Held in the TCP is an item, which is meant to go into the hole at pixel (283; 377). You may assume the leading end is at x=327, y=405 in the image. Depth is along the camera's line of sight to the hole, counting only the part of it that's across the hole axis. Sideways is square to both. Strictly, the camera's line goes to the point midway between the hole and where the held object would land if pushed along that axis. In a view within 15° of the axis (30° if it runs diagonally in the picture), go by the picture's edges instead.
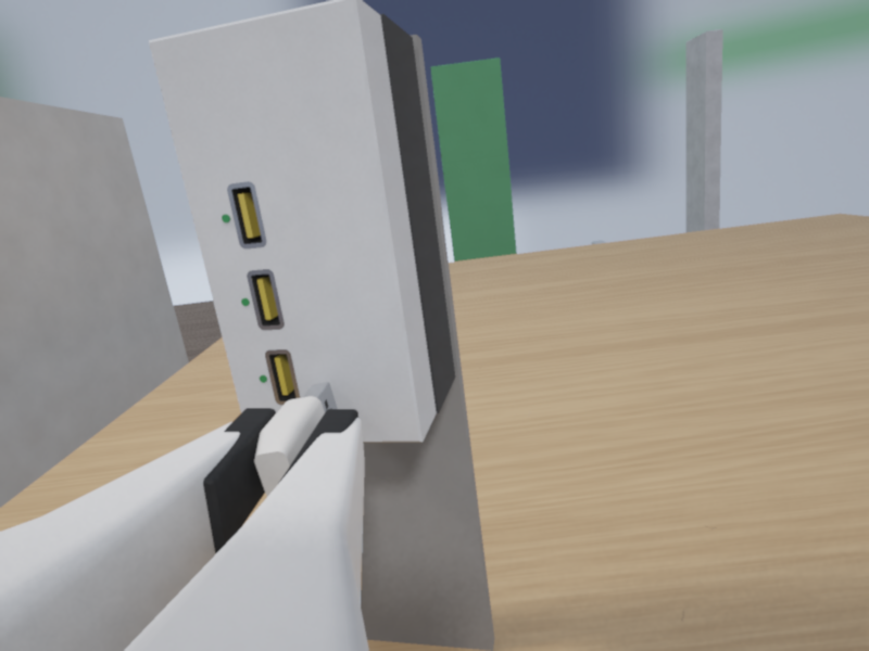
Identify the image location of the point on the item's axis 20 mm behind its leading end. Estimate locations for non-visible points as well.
x=298, y=449

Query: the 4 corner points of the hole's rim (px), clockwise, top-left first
x=268, y=354, x=286, y=353, x=297, y=400, x=279, y=401

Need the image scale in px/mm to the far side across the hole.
3.5

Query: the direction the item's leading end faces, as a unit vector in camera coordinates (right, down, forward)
[0.08, -0.27, 0.96]

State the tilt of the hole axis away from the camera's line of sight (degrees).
37

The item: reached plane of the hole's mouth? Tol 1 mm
yes

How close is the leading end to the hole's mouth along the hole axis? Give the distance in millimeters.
0.5 mm

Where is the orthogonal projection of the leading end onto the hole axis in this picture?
x=282, y=378

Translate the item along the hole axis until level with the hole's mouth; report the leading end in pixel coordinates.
x=328, y=404

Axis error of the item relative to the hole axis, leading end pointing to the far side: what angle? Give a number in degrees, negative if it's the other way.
+6

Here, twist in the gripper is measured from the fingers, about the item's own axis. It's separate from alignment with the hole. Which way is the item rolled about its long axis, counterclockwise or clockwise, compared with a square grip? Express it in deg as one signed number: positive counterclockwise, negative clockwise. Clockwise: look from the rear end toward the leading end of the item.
+11

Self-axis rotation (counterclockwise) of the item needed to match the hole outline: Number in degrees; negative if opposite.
-6

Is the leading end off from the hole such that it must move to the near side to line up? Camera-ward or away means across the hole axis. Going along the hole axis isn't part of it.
no

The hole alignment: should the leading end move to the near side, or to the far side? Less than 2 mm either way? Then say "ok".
far side

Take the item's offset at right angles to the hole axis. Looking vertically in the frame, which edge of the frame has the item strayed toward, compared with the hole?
The bottom edge

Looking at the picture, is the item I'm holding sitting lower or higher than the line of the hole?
lower
